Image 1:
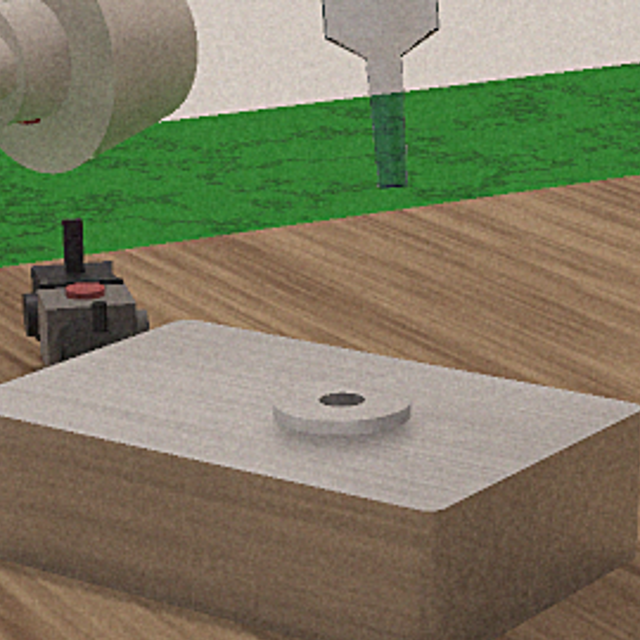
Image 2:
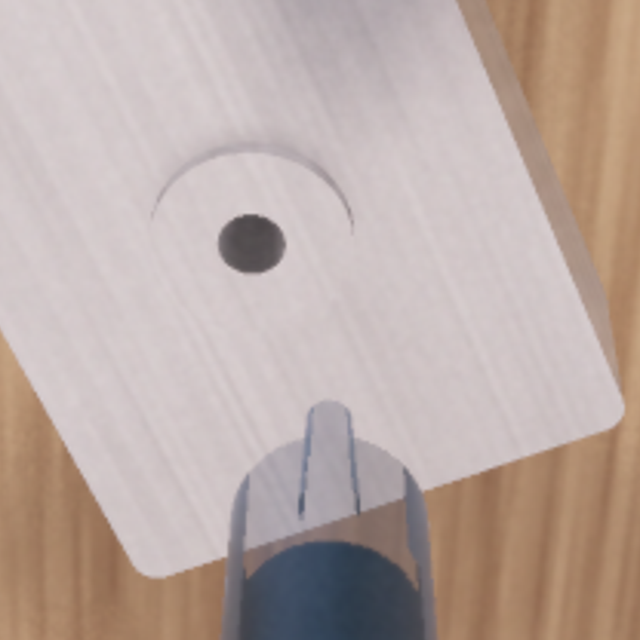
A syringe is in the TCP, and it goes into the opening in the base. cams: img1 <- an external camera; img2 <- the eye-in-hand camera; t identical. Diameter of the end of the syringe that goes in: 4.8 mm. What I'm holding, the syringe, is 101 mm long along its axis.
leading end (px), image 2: (329, 421)
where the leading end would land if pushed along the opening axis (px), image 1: (393, 392)
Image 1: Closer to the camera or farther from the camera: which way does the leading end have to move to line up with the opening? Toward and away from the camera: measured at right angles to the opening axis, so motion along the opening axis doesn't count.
closer
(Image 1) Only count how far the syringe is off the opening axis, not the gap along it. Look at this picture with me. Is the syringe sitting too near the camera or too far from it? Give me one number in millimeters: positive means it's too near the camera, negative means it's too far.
-2.8 mm
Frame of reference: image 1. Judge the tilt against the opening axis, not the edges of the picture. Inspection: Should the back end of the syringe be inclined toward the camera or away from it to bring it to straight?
The back end should be inclined 8° toward the camera.
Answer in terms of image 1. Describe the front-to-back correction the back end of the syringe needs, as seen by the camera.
Leaning toward the camera
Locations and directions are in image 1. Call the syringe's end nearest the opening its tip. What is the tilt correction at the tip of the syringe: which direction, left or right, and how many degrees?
Left, 4°
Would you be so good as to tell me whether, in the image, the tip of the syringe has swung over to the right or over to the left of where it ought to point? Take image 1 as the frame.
It has swung 4° over to the right.
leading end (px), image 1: (393, 186)
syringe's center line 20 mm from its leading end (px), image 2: (329, 528)
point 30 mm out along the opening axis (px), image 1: (339, 177)
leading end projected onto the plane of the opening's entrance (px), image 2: (333, 257)
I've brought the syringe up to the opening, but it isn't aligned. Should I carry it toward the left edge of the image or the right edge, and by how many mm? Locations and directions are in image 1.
The left edge, 7.0 mm
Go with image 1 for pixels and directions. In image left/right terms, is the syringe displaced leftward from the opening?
No
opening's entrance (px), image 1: (341, 399)
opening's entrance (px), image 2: (251, 244)
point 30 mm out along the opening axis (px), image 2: (237, 419)
